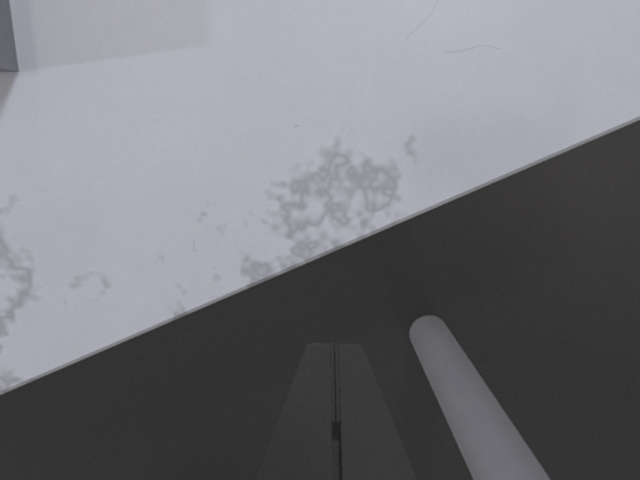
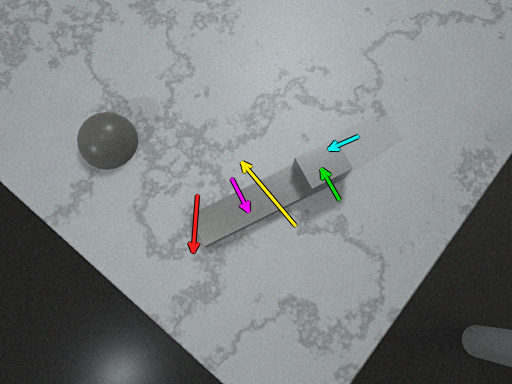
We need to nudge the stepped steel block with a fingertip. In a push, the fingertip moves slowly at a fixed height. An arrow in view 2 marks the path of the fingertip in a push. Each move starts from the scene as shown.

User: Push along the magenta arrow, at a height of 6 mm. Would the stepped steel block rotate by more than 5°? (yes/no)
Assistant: yes

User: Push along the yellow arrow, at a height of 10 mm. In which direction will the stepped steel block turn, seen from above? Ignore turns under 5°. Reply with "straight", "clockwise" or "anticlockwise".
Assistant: clockwise
